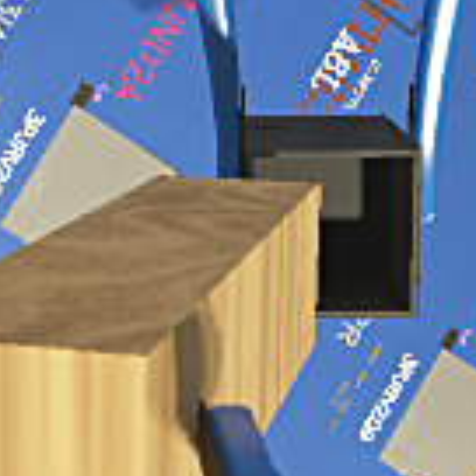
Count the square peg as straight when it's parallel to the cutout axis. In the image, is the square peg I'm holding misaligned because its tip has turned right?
Yes

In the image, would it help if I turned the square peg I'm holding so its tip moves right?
No

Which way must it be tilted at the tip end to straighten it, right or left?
left

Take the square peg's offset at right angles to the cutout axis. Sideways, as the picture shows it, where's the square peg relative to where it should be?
Too far left

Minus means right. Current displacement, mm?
17.6 mm

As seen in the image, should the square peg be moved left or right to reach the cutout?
Right
